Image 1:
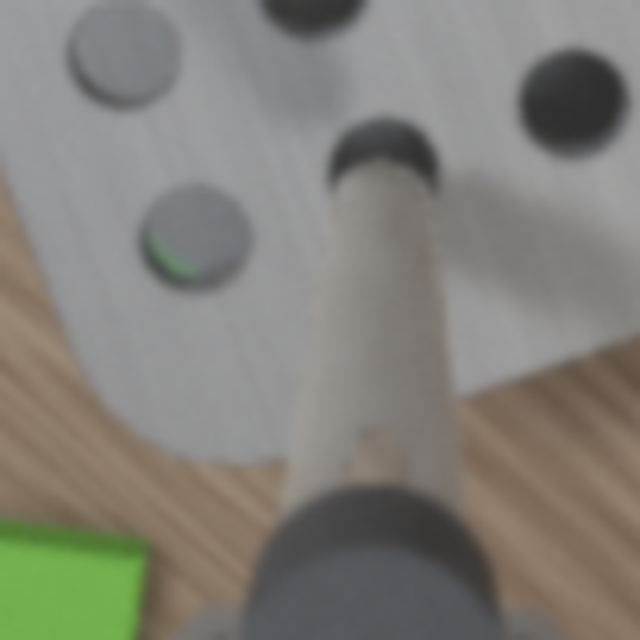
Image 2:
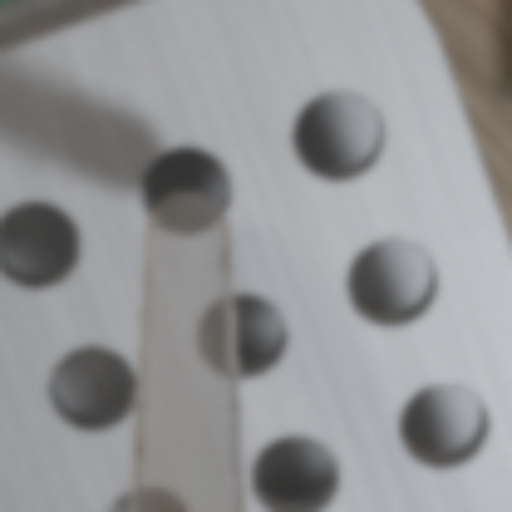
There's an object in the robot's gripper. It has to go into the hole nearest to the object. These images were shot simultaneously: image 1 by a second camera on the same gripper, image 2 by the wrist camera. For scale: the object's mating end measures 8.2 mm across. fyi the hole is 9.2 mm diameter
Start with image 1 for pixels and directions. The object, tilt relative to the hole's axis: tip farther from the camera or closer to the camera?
farther
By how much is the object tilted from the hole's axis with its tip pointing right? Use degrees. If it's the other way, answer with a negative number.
0
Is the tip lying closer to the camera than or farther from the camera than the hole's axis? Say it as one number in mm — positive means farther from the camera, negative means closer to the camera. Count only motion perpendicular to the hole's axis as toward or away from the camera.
-1
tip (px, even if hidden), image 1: x=381, y=212
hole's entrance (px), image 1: x=384, y=173
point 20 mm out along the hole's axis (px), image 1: x=384, y=253
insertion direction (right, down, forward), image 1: [0.01, -0.09, 1.00]
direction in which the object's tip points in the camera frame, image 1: [0.01, 0.05, 1.00]
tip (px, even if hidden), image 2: x=188, y=227
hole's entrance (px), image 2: x=186, y=191
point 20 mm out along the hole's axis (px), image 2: x=185, y=241
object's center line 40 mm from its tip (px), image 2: x=187, y=432
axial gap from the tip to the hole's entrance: 12 mm
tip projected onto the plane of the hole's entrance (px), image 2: x=188, y=197
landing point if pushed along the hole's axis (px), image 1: x=381, y=165
